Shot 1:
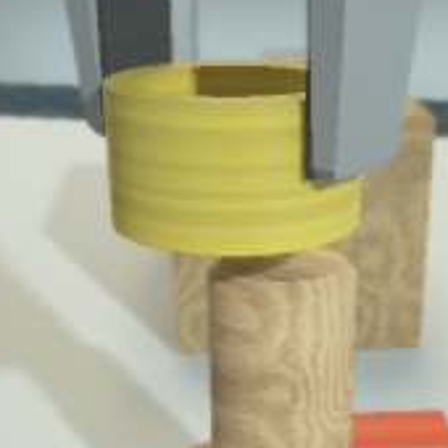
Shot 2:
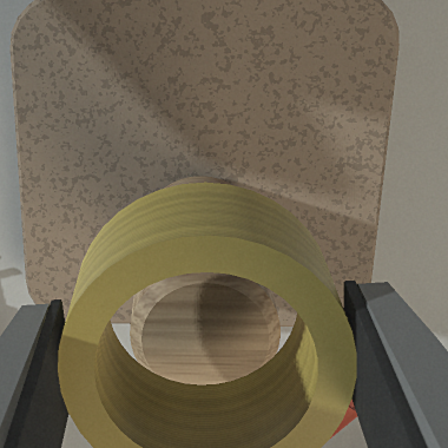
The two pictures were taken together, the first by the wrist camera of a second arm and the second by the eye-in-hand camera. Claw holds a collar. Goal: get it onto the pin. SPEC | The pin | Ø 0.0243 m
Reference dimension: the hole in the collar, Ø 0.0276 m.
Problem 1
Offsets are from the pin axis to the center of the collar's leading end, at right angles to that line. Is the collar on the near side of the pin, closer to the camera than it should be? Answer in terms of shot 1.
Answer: Yes

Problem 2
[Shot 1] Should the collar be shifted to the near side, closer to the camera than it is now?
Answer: No

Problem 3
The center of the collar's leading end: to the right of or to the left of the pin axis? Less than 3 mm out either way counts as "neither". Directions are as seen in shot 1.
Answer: left

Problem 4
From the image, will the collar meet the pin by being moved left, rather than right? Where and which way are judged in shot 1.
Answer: No

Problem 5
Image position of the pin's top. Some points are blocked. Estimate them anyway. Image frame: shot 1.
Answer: (282, 261)

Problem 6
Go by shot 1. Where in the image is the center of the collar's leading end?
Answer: (235, 220)

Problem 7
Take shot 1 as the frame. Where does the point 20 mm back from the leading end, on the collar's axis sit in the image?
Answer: (233, 80)

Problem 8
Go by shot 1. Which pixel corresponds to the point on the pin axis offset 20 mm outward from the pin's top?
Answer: (282, 133)

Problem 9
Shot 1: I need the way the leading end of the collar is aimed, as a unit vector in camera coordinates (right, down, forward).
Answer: [0.00, 0.88, 0.48]

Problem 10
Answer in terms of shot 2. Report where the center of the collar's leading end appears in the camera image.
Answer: (202, 303)

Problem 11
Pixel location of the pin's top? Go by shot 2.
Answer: (204, 340)

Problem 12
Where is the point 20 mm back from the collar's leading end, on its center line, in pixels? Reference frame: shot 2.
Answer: (204, 373)

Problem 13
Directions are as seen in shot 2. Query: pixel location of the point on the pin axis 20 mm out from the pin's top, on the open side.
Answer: (208, 409)

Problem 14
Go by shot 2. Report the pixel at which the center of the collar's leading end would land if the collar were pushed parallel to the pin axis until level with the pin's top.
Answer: (200, 277)

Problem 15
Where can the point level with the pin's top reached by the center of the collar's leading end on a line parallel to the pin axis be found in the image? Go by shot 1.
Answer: (236, 278)
